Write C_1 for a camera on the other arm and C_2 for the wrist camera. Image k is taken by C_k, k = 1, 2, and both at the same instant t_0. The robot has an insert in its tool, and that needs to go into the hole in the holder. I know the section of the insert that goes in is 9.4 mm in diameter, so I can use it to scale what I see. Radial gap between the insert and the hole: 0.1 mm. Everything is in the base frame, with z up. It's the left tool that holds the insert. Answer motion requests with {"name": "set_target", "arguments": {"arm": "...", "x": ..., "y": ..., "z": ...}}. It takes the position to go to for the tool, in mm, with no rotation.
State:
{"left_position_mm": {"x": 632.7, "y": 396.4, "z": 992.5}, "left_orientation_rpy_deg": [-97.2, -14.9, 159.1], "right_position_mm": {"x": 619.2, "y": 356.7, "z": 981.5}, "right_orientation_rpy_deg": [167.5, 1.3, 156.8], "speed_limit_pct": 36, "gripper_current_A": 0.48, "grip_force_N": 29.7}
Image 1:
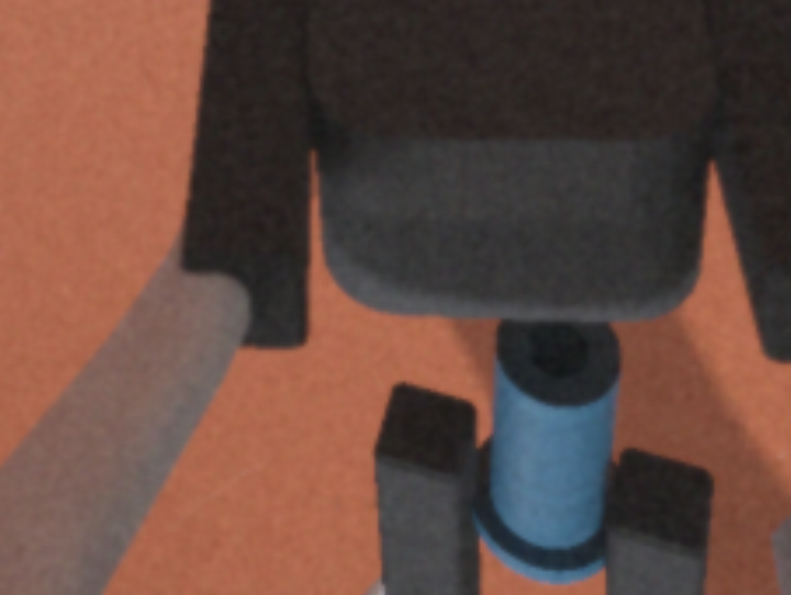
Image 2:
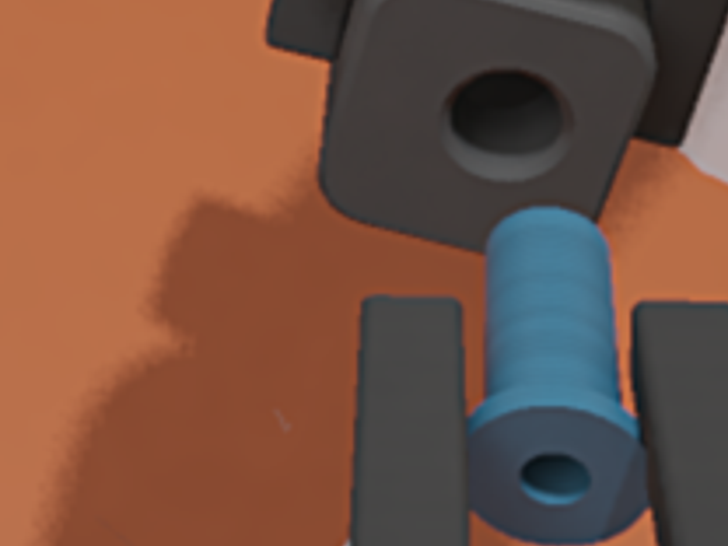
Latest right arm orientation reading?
[167.5, 1.3, 156.8]
